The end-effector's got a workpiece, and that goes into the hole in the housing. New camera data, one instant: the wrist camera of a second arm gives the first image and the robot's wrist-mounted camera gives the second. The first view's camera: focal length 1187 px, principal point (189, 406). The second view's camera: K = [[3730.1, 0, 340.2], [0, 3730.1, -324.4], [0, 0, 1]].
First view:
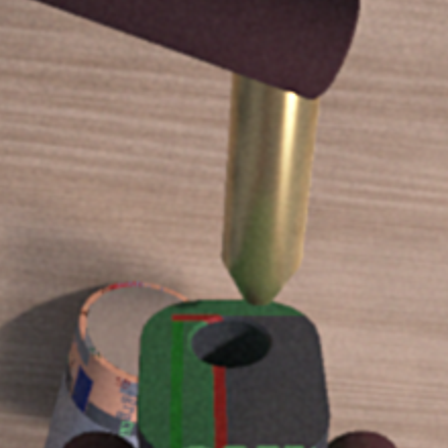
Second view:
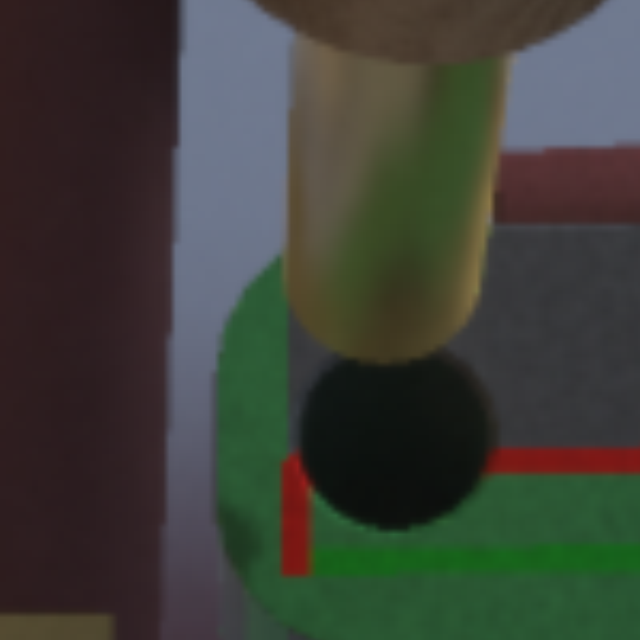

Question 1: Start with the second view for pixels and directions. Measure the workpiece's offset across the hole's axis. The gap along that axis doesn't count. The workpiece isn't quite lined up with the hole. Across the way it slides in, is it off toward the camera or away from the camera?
away
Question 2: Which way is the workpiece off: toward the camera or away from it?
Away from the camera, 3.6 mm.
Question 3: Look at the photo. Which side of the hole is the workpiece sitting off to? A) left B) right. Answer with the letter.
A
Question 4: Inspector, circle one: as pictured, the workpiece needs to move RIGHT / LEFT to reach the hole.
Right
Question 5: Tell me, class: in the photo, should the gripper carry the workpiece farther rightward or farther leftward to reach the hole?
It should carry it farther rightward.
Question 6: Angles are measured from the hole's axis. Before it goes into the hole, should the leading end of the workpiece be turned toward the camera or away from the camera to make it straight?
away
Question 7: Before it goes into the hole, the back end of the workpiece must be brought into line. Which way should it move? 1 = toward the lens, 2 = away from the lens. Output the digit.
1
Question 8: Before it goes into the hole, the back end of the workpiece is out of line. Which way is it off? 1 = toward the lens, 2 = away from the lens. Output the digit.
2
